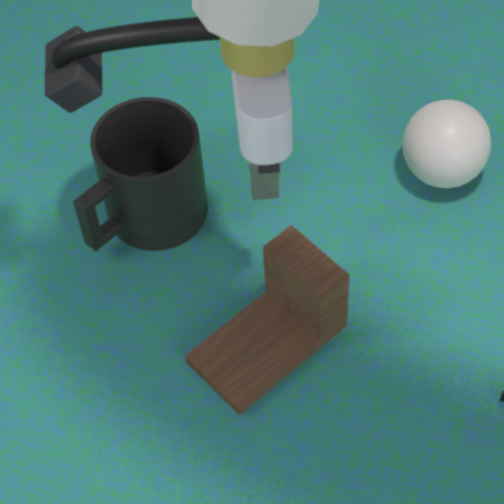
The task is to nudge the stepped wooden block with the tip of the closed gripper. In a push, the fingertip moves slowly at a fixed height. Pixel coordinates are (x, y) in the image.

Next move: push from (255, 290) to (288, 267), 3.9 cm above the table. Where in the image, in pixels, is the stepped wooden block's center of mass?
(290, 306)

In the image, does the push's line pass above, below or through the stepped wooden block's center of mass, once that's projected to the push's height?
Above it

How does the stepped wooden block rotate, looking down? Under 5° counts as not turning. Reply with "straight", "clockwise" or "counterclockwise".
clockwise
